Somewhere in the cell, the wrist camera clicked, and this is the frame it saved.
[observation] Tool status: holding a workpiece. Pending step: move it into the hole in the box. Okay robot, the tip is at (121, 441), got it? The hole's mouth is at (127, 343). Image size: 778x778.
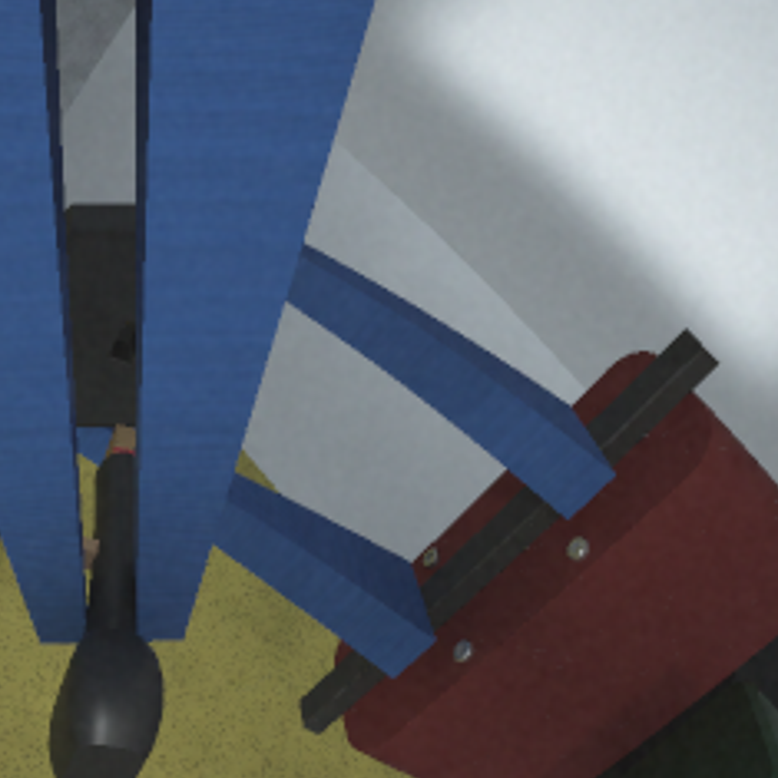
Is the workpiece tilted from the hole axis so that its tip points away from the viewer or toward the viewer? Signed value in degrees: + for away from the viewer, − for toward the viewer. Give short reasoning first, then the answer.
If it were straight, the workpiece would be seen about 32° from end-on
It's seen about 41° from end-on
Its back end leans 41 - 32 = 9° away from the viewer, so its tip points toward the viewer
Answer: -9
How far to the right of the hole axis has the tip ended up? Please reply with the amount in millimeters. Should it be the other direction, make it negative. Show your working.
Tip at (121, 441), hole at (127, 343)
Gap along the axis ≈ 24.7 mm
Pushed straight in, it lands at (117, 366)
Its miss has a component of 12.0 px to the left
Scale that way ≈ 5.88 px/mm
Offset = 12.0 / 5.88 = 2.0 mm
Answer: -2.0
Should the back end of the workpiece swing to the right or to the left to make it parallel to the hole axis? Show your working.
Tip at (121, 441)
50 mm back along its center line: (104, 720)
If it were straight, that would be at (133, 678)
The difference has a component of 32.5 px to the left
At about 8.66 px/mm, that's 32.5 / 8.66 = 3.8 mm
Its back end leans asin(3.8 / 50) = 4° that way, so its tip points to the right
Answer: Right
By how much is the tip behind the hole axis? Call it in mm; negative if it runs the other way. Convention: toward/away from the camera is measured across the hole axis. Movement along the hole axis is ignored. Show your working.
Tip at (121, 441), hole at (127, 343)
Gap along the axis ≈ 24.7 mm
Pushed straight in, it lands at (117, 366)
Its miss has a component of 22.0 px away from the viewer
Scale that way ≈ 5.13 px/mm
Offset = 22.0 / 5.13 = 4.3 mm
Answer: +4.3
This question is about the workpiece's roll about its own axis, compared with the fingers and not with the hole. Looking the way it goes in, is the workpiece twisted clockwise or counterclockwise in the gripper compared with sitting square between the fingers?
It's twisted clockwise in the gripper.
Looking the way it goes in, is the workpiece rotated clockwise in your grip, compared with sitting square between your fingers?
Yes
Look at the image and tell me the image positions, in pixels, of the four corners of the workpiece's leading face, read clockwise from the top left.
(115, 423), (137, 428), (126, 458), (105, 454)
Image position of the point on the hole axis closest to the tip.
(133, 416)
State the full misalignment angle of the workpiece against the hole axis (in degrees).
10°
